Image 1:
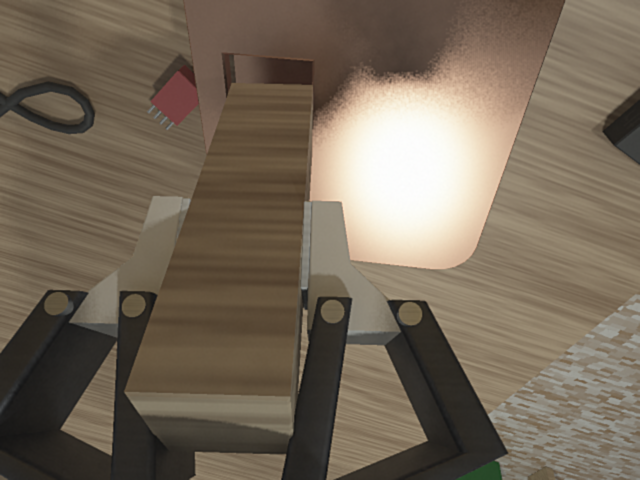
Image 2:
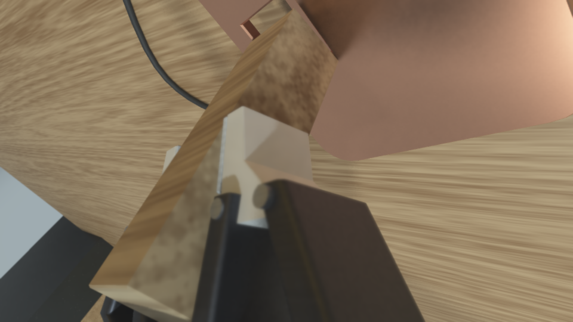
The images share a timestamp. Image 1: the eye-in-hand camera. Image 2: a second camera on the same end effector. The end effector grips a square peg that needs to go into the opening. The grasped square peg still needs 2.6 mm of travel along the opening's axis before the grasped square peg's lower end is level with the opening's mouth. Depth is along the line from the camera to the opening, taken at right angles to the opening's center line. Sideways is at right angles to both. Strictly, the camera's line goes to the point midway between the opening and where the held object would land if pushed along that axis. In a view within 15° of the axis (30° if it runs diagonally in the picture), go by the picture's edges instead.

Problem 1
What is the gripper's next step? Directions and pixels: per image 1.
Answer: Swing the square peg's tail end 8° to the left and 2° nearer to the camera, pivoting on its tip. Shift the square peg 4.1 mm to the left and 3.3 mm nearer to the camera. Then guide it straight in.
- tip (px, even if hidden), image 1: [274, 119]
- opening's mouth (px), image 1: [269, 101]
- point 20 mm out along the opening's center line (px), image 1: [255, 128]
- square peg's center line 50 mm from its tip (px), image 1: [256, 223]
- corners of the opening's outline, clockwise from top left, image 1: [223, 54], [312, 61], [310, 143], [232, 136]
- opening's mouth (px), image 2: [285, 39]
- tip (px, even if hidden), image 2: [293, 50]
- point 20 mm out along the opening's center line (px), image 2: [260, 69]
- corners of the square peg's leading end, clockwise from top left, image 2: [252, 42], [294, 8], [337, 60], [293, 85]
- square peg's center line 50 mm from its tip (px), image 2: [243, 146]
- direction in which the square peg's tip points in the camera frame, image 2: [0.32, -0.76, 0.57]
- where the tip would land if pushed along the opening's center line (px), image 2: [296, 47]
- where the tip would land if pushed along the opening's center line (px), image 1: [276, 116]

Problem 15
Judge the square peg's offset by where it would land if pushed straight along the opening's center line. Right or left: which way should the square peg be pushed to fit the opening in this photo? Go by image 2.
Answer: It should be pushed to the left.

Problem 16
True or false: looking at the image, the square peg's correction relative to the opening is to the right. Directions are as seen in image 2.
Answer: False
